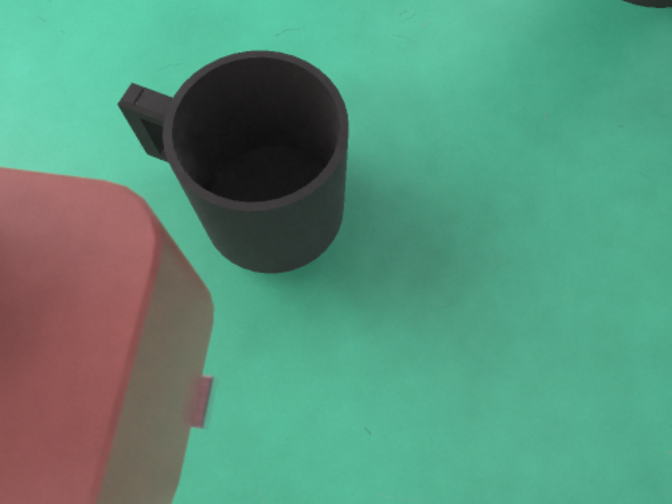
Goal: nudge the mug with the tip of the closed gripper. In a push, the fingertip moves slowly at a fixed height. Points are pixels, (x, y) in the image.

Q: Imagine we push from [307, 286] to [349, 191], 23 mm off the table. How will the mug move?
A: It slides, and turns counterclockwise by about 40° (seen from above).
